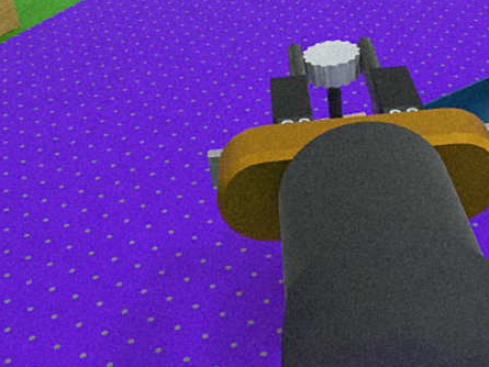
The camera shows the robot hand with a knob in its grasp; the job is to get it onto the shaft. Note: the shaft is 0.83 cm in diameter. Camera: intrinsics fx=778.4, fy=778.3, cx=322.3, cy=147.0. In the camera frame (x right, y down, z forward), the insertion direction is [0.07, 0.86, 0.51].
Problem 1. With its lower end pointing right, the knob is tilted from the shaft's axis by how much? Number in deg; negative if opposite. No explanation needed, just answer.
2
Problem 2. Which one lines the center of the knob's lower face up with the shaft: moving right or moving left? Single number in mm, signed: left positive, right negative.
0.4
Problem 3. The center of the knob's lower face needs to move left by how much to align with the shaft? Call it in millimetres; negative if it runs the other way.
0.4
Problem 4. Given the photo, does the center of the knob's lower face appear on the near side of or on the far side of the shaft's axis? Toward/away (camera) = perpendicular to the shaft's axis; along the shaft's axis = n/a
near side
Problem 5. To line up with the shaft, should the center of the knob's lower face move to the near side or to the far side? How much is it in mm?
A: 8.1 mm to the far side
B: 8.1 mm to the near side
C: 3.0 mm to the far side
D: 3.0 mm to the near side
A
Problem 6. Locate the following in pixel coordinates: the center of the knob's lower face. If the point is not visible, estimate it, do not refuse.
x=333, y=74
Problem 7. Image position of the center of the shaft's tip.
x=333, y=86
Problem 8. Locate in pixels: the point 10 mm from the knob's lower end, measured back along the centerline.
x=331, y=58
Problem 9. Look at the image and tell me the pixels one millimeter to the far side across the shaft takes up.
0.7
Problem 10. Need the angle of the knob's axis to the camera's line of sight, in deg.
63°
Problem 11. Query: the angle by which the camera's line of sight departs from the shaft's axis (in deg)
64°
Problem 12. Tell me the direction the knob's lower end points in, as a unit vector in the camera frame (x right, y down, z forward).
[0.11, 0.84, 0.53]
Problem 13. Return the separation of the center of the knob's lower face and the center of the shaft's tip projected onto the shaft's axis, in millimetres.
12.2 mm
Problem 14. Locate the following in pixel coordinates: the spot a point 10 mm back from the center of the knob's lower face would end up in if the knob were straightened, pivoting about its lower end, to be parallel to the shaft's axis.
x=332, y=58
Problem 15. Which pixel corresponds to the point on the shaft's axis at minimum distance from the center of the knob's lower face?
x=332, y=68
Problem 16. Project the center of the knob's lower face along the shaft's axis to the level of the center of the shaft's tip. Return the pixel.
x=334, y=92
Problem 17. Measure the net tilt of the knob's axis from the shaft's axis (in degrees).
2°
